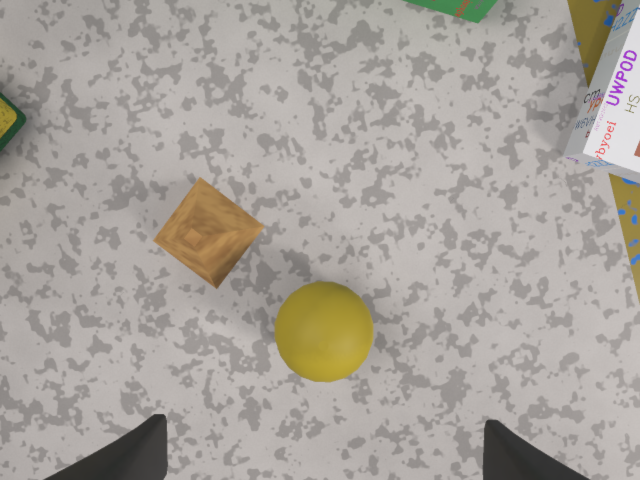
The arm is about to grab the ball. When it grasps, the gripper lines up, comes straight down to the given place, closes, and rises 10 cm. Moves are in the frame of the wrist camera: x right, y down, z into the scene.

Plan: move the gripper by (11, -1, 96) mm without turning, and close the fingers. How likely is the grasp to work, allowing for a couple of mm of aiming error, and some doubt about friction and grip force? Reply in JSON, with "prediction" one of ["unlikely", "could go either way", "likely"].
{"prediction": "could go either way"}

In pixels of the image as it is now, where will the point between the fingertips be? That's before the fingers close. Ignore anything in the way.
(345, 355)

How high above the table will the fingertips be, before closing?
11 mm

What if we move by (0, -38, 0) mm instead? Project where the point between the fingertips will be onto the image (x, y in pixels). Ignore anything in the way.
(324, 304)
